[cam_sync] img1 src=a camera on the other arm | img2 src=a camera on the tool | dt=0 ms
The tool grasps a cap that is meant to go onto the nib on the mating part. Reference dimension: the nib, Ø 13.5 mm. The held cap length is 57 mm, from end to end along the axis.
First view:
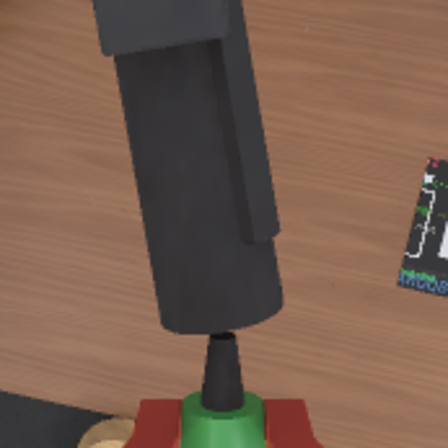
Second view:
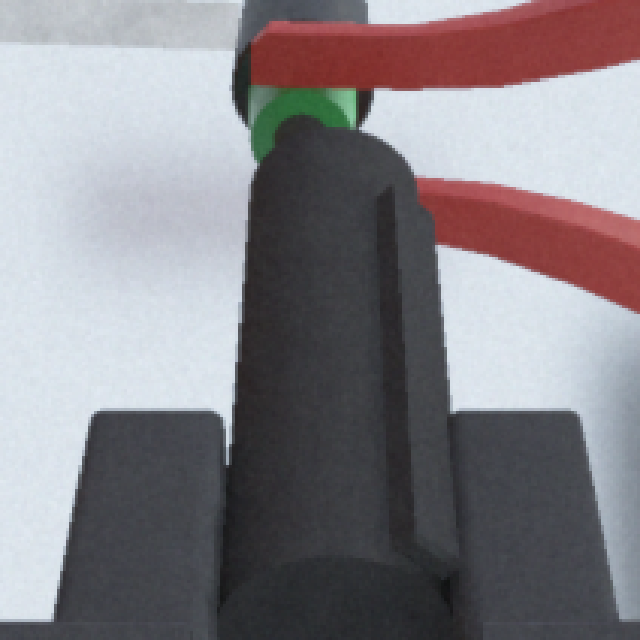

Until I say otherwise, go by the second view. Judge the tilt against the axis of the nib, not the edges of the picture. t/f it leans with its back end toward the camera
false
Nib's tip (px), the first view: (222, 335)
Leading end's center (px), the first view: (222, 313)
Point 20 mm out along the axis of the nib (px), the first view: (222, 203)
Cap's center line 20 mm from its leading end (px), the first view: (199, 179)
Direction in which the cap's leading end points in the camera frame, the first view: [0.17, 0.98, 0.07]
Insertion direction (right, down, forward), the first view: [0.00, 1.00, 0.08]
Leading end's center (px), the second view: (333, 196)
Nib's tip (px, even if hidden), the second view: (300, 179)
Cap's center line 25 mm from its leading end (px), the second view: (333, 353)
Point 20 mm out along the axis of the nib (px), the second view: (298, 268)
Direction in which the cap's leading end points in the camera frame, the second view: [0.00, -0.67, 0.74]
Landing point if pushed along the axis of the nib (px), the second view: (332, 179)
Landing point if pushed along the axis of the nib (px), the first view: (222, 343)
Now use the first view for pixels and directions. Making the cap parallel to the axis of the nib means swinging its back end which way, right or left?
Right
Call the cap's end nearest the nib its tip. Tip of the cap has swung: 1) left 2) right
2
